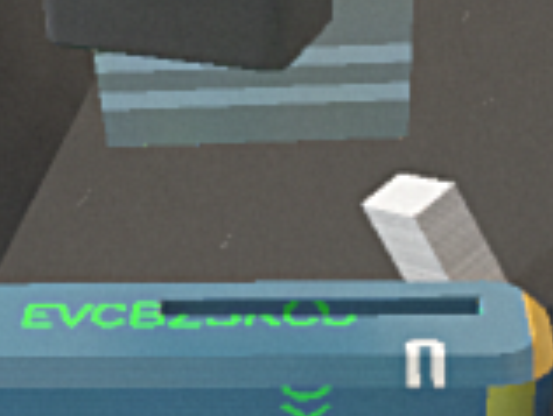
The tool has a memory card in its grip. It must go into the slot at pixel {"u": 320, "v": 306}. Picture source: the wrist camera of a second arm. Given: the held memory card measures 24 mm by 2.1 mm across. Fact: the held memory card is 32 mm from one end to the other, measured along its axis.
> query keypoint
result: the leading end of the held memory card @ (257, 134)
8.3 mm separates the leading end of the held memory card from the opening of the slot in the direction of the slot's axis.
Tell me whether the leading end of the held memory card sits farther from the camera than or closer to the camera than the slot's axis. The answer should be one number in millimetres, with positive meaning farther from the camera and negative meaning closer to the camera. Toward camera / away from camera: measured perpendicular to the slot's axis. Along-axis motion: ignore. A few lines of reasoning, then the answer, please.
Leading end at (257, 134), slot at (320, 306)
Gap along the axis ≈ 8.3 mm
Pushed straight in, it lands at (259, 226)
Its miss has a component of 80.7 px farther from the camera
Scale that way ≈ 6.03 px/mm
Offset = 80.7 / 6.03 = 13.4 mm
Answer: 13.4
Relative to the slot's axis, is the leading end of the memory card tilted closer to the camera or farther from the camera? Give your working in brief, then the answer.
If it were straight, the memory card would be seen about 66° from end-on
It's seen about 46° from end-on
Its rear end leans 66 - 46 = 20° closer to the camera, so its leading end points farther from the camera
Answer: Farther
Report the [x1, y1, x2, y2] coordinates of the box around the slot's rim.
[160, 297, 481, 315]
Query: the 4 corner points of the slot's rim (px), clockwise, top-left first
(162, 299), (478, 297), (481, 313), (160, 315)
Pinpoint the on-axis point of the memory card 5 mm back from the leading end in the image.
(254, 87)
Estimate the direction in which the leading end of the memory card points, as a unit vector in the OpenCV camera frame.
[0.05, 0.60, 0.80]
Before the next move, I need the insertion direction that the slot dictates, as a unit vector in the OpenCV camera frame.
[0.03, 0.83, 0.56]
